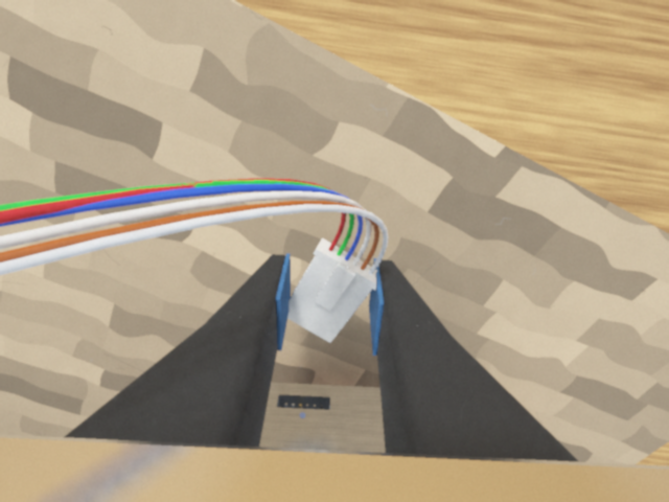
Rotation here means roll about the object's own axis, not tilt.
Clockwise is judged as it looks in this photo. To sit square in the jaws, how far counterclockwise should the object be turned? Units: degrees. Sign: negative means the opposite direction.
16
